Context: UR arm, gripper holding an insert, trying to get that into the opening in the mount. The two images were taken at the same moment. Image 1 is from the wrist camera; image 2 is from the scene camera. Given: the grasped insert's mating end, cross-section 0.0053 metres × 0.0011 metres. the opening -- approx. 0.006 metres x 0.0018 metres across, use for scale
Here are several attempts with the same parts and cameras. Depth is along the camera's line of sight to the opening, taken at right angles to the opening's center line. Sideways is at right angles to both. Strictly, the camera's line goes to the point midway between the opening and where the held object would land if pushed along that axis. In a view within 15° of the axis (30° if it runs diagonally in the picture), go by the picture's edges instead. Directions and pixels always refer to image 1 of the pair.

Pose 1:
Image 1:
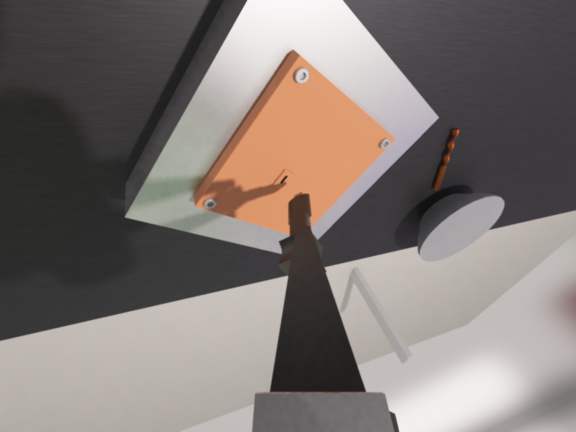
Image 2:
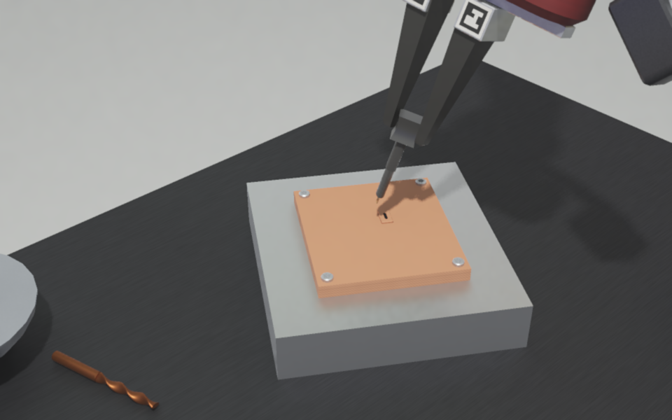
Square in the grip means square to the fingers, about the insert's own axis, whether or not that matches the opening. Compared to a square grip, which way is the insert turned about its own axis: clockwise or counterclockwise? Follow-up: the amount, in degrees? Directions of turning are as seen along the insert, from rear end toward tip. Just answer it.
Counterclockwise, 31.7°
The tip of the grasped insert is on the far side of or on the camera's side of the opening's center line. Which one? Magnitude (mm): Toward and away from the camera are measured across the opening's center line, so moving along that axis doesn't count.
Far side, 4.5 mm
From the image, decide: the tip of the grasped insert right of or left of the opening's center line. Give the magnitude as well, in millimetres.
Right, 3.0 mm
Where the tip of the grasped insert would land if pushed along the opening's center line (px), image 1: (291, 182)

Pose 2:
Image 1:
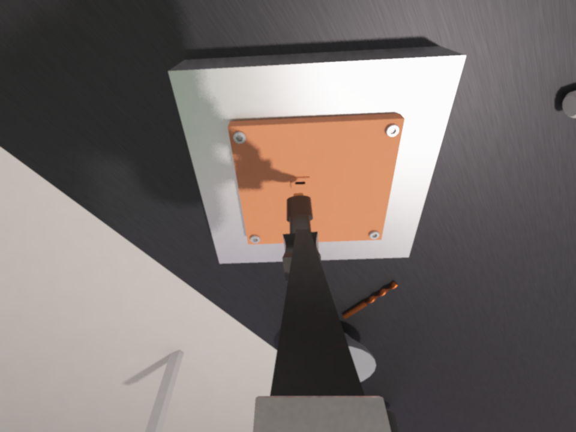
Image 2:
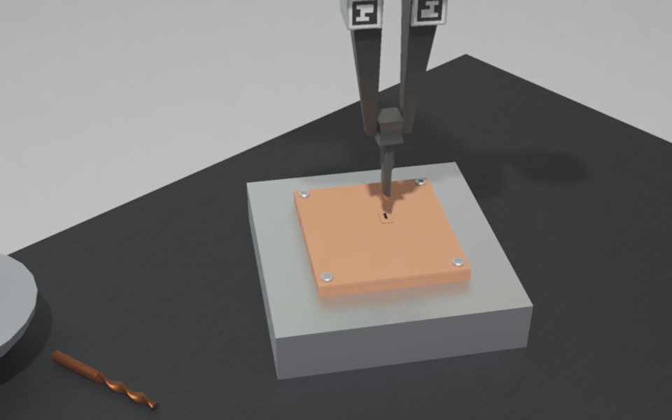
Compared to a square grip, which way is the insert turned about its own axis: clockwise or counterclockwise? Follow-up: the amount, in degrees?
Counterclockwise, 5.5°
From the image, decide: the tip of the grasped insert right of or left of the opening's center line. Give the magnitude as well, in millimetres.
Left, 1.4 mm
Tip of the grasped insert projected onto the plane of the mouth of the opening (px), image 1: (297, 183)
